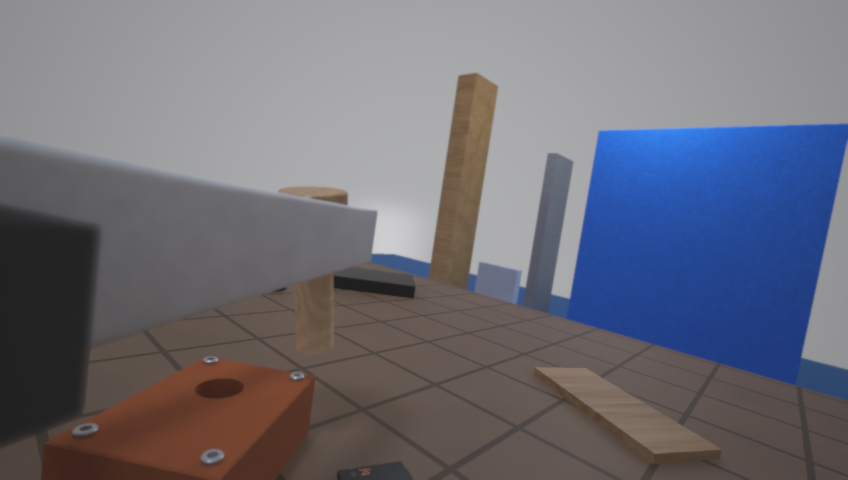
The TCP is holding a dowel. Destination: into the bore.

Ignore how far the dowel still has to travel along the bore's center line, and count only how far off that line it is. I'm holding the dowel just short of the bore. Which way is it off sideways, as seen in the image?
Right.
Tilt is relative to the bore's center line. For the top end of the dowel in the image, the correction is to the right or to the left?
right
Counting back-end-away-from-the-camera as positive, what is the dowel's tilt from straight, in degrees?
-9 degrees
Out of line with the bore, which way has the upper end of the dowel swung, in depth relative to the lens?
Toward the lens
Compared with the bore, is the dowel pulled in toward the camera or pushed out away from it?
Pushed out
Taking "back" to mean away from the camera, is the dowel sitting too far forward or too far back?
too far back
